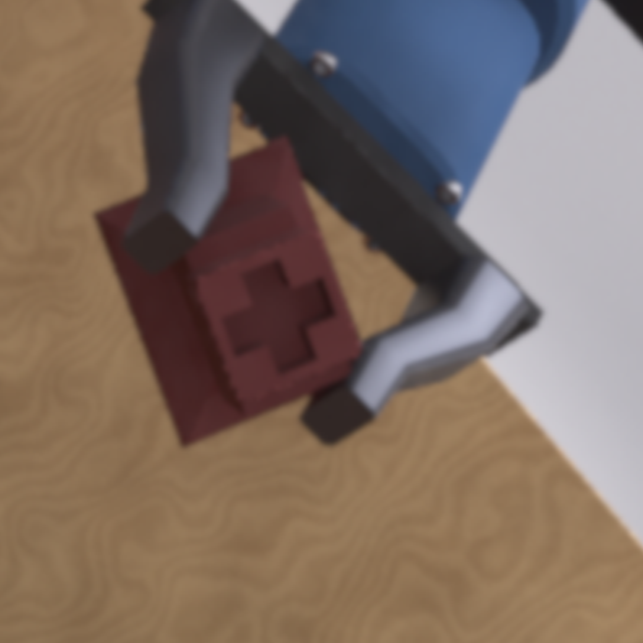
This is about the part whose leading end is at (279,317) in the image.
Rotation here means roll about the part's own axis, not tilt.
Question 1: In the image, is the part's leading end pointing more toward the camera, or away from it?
toward

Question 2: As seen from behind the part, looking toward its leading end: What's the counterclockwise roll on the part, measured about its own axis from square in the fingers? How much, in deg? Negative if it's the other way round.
+24
